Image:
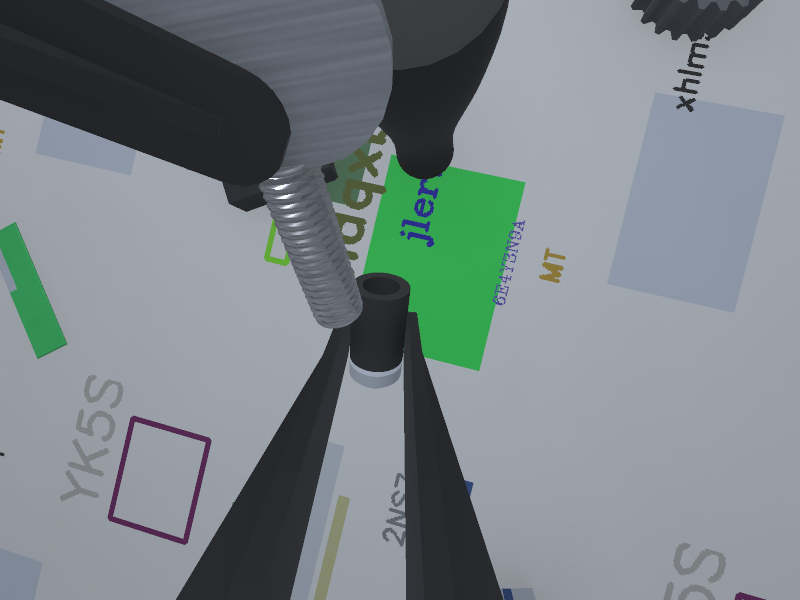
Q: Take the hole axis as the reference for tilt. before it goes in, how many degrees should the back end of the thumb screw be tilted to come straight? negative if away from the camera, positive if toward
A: -13°

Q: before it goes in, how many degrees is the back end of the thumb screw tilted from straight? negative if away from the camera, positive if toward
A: +13°

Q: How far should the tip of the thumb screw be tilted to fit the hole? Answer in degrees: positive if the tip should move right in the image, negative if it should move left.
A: -14°

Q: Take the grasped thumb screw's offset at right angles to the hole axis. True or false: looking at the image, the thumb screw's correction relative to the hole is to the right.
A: True

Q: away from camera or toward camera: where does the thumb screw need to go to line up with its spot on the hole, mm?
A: away from camera, 29 mm
